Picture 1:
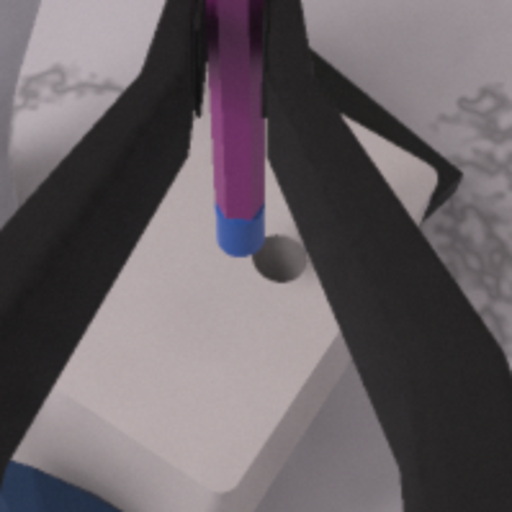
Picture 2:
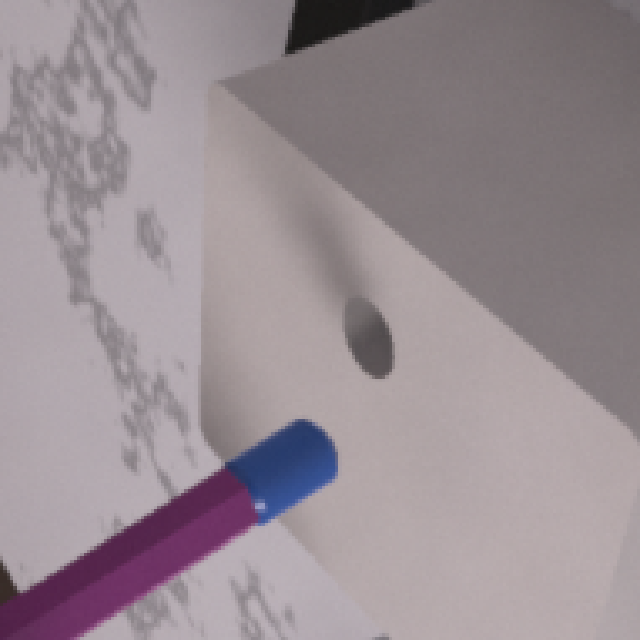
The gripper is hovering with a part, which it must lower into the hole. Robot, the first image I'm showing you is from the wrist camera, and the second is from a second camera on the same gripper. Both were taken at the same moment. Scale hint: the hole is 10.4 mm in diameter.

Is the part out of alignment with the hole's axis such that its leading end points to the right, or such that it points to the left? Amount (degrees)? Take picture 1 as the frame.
right, 8.0 degrees
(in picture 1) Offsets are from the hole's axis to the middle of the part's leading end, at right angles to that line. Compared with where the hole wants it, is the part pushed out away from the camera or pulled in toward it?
Pulled in
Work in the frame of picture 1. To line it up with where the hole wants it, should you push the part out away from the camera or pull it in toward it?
Push out
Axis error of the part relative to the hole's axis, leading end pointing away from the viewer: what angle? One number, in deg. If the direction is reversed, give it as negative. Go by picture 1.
+1.7
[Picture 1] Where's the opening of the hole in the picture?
(279, 258)
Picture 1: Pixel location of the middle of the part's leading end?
(240, 239)
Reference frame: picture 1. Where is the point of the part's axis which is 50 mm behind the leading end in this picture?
(236, 62)
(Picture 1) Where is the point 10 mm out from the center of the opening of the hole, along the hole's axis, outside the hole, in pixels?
(287, 230)
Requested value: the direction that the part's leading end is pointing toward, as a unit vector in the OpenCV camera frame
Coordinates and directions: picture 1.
[-0.03, 0.65, 0.76]
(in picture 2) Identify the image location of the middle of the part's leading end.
(321, 445)
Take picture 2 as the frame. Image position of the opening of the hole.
(368, 338)
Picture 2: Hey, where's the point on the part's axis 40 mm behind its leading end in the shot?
(45, 619)
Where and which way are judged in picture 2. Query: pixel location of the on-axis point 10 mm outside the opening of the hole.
(299, 367)
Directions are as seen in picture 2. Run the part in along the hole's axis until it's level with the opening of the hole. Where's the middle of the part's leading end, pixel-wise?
(403, 409)
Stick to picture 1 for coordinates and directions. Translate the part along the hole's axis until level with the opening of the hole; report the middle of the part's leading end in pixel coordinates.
(232, 273)
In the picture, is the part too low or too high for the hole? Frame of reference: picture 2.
It's too low in the picture.
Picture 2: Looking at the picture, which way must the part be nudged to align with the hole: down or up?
Up
